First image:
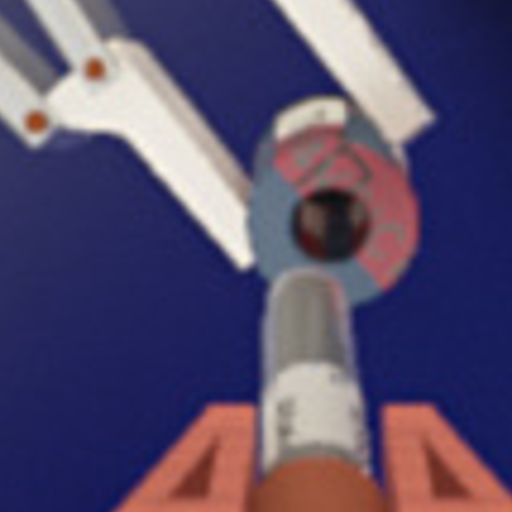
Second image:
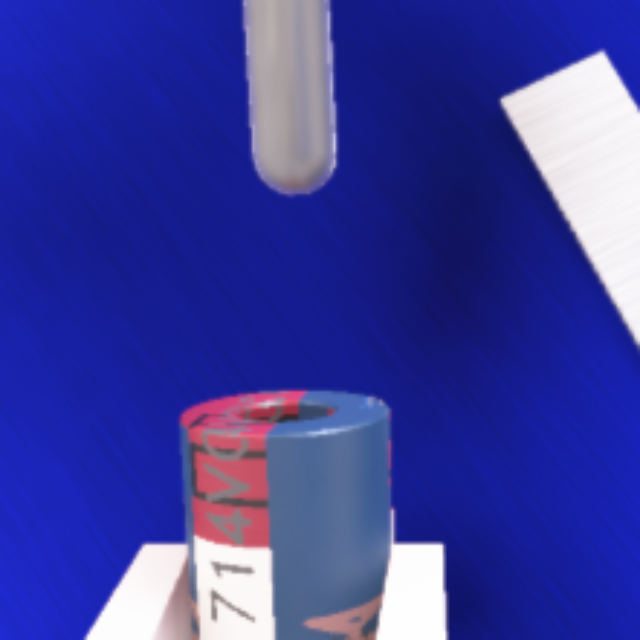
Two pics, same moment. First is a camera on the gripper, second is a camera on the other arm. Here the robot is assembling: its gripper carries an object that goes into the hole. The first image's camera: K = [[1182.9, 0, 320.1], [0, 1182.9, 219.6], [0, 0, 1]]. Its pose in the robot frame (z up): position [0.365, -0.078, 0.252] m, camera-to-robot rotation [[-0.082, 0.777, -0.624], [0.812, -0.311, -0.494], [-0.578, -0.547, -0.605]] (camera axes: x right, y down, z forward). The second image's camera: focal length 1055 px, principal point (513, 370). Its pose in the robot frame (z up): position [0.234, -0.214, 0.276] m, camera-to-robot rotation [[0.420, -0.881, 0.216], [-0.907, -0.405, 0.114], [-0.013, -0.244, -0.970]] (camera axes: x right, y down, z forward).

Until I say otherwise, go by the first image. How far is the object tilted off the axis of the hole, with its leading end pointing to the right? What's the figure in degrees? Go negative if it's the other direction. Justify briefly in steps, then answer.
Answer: Leading end at (305, 292)
50 mm back along its center line: (315, 478)
If it were straight, that would be at (299, 477)
The difference has a component of 16.3 px to the right
At about 10.3 px/mm, that's 16.3 / 10.3 = 1.6 mm
Its rear end leans asin(1.6 / 50) = 2° that way, so its leading end points to the left
Answer: -2
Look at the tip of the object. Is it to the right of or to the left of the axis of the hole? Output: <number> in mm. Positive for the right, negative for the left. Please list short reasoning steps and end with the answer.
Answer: Leading end at (305, 292), hole at (331, 227)
Gap along the axis ≈ 29.2 mm
Pushed straight in, it lands at (307, 227)
Its miss has a component of 23.4 px to the left
Scale that way ≈ 6.21 px/mm
Offset = 23.4 / 6.21 = 3.8 mm
Answer: -3.8
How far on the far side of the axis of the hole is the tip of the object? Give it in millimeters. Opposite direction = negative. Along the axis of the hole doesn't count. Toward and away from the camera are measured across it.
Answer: +0.1
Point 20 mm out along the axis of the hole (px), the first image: (332, 269)
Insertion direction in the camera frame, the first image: [0.00, -0.30, 0.95]
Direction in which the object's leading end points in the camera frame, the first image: [-0.03, -0.30, 0.95]
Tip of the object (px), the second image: (296, 194)
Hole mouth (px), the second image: (286, 410)
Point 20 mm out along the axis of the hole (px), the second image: (280, 264)
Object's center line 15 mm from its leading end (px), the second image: (290, 75)
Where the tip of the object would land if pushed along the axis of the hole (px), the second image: (304, 414)
